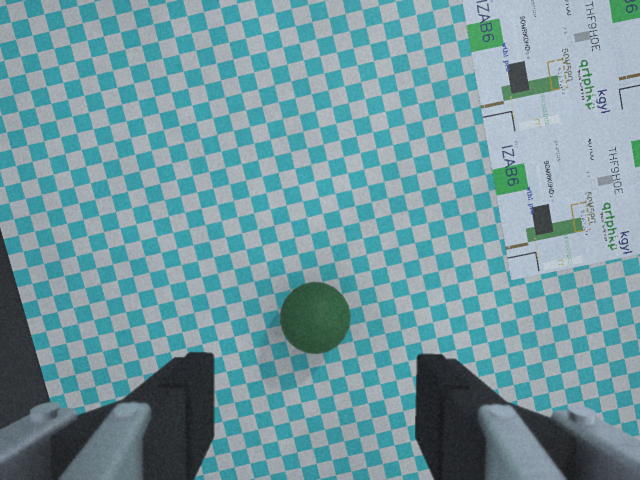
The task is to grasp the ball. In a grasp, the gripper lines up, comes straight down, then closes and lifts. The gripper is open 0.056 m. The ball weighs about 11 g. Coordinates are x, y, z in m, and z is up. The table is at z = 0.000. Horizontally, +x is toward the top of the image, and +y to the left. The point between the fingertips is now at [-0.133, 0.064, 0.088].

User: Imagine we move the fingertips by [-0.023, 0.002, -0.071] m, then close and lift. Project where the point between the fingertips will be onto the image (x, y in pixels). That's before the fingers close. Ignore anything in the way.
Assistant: [310, 374]

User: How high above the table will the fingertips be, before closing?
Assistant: 0.016 m

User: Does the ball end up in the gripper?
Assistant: No.

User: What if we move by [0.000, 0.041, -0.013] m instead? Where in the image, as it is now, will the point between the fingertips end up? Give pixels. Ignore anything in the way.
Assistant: [182, 377]

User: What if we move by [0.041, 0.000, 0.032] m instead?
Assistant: [314, 264]

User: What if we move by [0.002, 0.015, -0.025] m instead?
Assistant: [271, 357]

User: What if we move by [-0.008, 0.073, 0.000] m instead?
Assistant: [54, 425]
